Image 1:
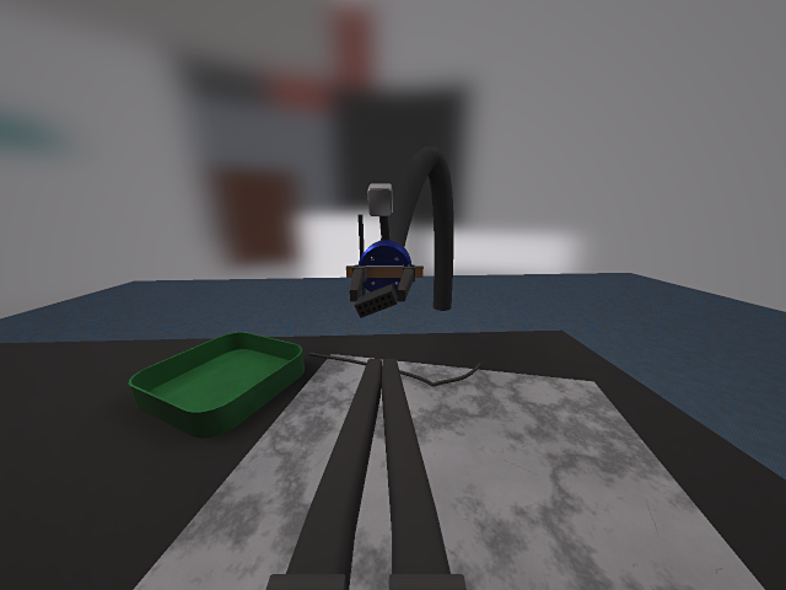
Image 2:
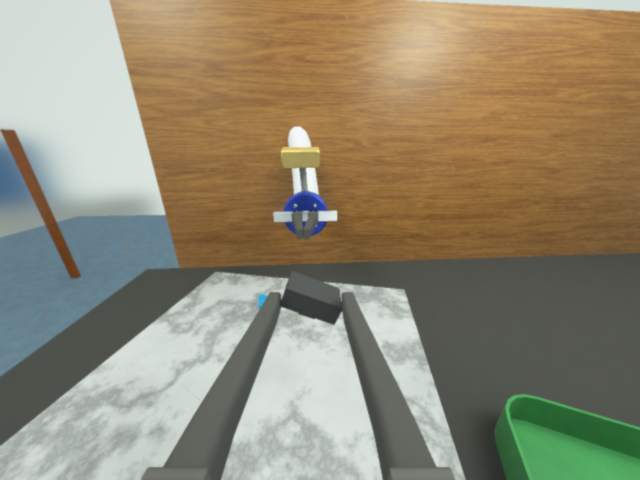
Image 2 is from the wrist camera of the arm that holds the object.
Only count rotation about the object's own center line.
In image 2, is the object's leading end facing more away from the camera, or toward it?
away
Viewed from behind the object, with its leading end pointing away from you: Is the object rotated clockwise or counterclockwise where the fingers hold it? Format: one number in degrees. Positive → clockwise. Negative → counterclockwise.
23
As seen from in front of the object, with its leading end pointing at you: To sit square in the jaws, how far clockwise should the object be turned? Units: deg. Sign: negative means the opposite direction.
23
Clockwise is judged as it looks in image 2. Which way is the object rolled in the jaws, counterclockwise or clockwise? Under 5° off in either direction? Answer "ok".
clockwise
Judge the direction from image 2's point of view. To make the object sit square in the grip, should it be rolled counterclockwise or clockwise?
counterclockwise
